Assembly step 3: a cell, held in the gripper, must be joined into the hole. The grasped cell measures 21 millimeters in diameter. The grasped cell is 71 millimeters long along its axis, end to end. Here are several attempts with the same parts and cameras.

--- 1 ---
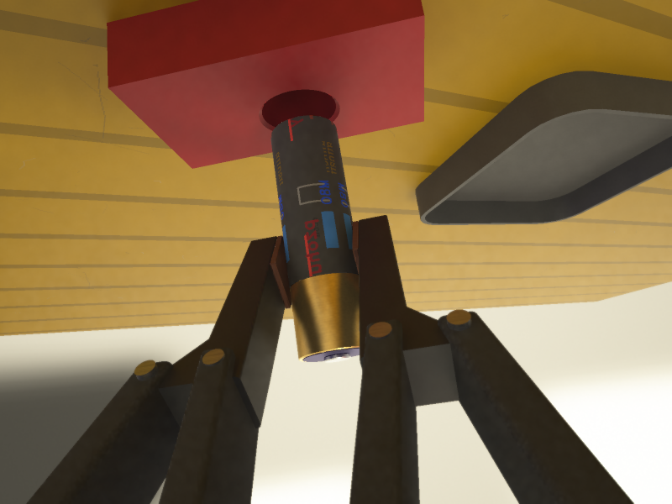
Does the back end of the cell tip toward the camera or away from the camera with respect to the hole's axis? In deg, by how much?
Toward, 2 degrees
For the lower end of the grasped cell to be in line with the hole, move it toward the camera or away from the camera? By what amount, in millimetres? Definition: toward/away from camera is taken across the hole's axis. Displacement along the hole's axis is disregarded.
Toward, 2 mm
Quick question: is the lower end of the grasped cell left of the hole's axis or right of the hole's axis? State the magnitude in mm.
0 mm
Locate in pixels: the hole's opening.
x=299, y=113
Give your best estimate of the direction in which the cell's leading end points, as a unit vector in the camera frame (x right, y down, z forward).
[-0.15, -0.94, 0.31]
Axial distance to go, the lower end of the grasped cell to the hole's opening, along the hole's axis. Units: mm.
6 mm

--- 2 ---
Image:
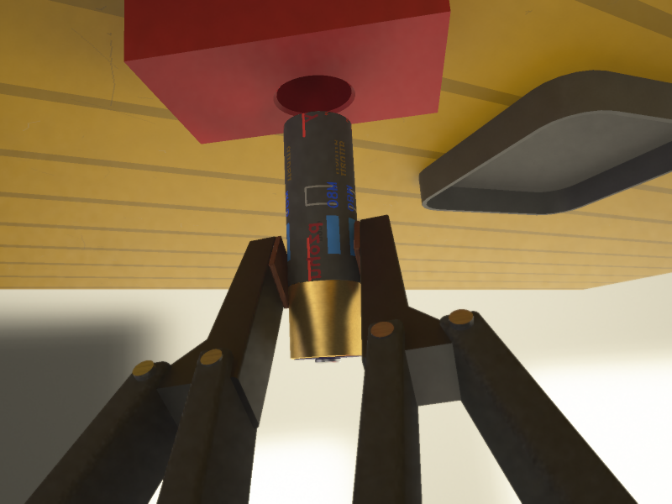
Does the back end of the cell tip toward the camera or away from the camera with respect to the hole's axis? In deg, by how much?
0 degrees
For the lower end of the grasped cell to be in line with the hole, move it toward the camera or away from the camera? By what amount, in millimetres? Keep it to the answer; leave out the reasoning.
0 mm
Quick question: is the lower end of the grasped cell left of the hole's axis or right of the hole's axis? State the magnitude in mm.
0 mm
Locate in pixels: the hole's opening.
x=314, y=98
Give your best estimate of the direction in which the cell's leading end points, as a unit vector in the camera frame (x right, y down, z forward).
[-0.05, -0.98, 0.21]
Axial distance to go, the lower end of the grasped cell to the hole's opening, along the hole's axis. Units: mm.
10 mm

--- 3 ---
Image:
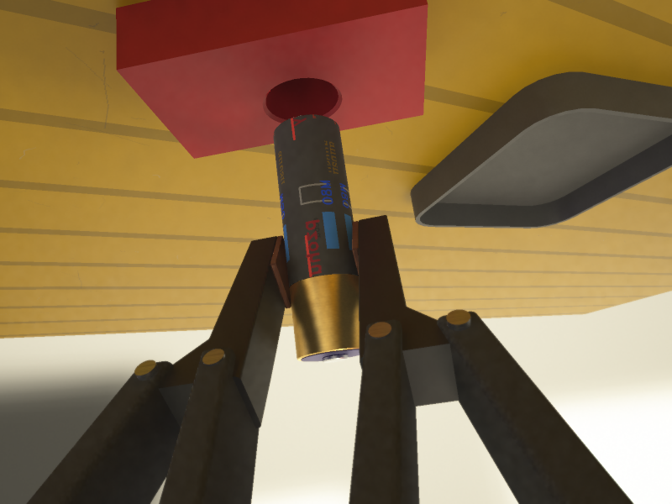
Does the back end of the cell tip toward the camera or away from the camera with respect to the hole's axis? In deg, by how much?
0 degrees
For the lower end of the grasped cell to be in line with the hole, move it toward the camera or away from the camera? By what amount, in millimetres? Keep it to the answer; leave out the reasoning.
0 mm
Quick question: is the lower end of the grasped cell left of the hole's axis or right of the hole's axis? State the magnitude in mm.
0 mm
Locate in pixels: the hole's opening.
x=302, y=103
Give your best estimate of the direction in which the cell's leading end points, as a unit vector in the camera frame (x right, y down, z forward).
[-0.13, -0.95, 0.30]
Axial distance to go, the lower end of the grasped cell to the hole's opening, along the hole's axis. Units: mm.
11 mm

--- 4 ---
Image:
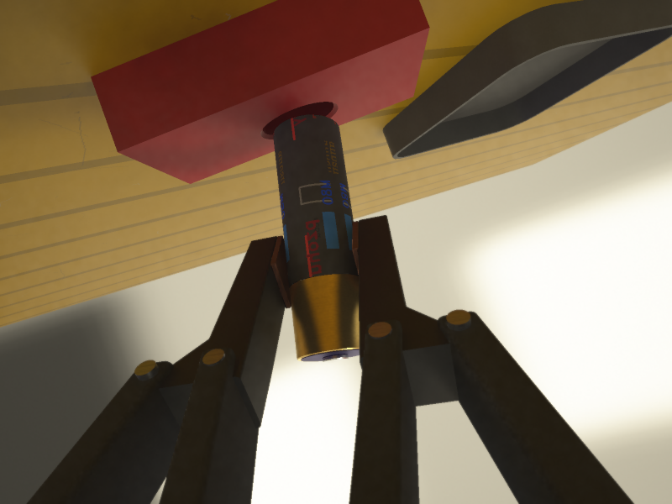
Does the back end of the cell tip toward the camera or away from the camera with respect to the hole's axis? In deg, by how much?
Toward, 16 degrees
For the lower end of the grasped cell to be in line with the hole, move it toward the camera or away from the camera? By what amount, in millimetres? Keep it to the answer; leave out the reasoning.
Toward, 2 mm
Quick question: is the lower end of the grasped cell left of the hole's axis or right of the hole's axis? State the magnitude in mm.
Right, 1 mm
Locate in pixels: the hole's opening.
x=299, y=121
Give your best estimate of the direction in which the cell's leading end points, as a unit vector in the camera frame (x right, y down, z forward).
[-0.13, -0.95, 0.30]
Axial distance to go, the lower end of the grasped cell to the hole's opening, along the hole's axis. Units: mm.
4 mm

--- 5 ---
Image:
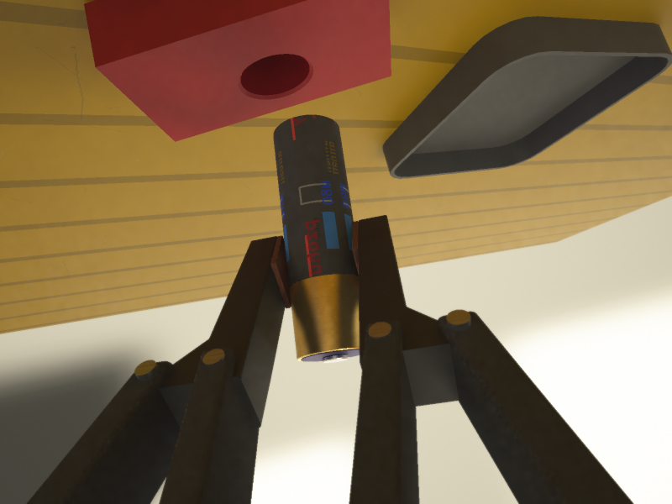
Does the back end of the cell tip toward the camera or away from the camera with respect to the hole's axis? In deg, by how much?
Toward, 6 degrees
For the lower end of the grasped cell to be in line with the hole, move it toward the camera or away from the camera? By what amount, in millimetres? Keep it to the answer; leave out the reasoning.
Away, 5 mm
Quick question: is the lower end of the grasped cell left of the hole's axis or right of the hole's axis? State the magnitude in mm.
Right, 5 mm
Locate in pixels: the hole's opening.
x=276, y=78
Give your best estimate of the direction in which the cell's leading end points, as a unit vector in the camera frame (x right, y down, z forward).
[-0.13, -0.95, 0.30]
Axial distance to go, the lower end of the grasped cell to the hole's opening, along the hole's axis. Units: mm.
24 mm
